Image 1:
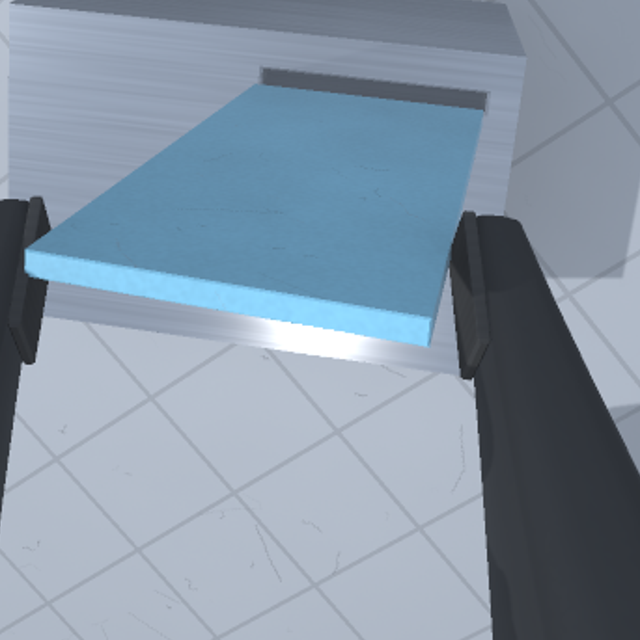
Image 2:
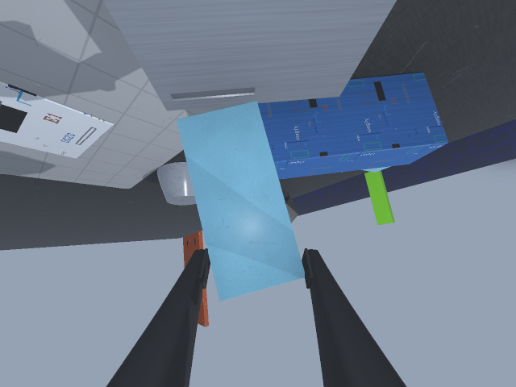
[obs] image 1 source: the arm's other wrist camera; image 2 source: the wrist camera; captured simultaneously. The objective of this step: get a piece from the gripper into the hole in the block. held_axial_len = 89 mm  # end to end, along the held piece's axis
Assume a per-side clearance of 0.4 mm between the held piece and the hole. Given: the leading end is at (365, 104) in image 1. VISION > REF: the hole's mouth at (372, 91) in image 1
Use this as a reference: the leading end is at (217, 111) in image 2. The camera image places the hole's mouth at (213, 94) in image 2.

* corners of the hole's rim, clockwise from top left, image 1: (262, 69), (487, 93), (484, 113), (261, 88)
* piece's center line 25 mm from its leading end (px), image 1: (339, 138)
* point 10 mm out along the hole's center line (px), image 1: (370, 109)
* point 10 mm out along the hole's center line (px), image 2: (215, 111)
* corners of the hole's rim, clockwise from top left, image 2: (170, 94), (254, 88), (254, 93), (173, 100)
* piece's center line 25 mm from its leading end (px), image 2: (229, 158)
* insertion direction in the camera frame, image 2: [-0.13, -0.97, 0.21]
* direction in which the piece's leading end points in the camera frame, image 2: [-0.26, -0.96, 0.09]
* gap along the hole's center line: 9.5 mm
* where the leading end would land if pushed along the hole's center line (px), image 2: (215, 94)
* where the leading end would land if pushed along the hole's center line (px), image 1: (367, 87)
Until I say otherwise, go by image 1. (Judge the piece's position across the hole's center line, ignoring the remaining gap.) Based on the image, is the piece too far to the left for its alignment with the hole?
Yes
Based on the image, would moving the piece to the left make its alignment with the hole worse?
Yes
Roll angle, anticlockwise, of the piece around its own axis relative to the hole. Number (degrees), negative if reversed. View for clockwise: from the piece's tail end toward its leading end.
2
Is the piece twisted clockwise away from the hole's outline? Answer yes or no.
No
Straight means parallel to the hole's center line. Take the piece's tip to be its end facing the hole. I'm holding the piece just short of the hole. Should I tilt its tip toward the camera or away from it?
Toward the camera.
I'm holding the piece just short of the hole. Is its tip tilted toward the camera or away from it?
Away from the camera.
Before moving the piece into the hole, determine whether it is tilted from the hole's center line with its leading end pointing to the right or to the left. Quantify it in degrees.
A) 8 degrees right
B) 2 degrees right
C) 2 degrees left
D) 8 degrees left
A
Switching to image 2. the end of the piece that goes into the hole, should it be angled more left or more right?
right
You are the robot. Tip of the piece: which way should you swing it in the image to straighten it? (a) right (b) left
a
